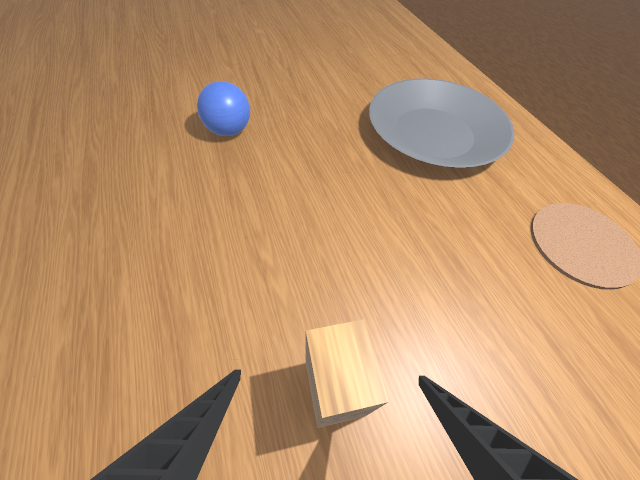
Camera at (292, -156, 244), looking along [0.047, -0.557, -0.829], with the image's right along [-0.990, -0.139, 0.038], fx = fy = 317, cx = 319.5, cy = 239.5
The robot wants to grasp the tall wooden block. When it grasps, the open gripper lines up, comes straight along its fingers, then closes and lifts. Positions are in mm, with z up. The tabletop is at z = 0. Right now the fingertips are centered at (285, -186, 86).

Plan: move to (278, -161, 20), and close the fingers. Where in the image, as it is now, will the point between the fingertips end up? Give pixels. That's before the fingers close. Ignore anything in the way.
(329, 447)

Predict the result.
The fingers miss it, and close on air.
